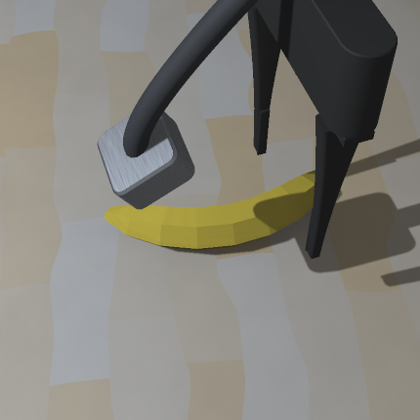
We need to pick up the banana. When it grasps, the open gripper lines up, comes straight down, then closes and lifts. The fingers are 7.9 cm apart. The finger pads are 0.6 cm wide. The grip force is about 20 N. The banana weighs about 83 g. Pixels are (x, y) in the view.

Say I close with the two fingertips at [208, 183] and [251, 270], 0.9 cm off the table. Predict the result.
It's held firmly, and lifts cleanly.
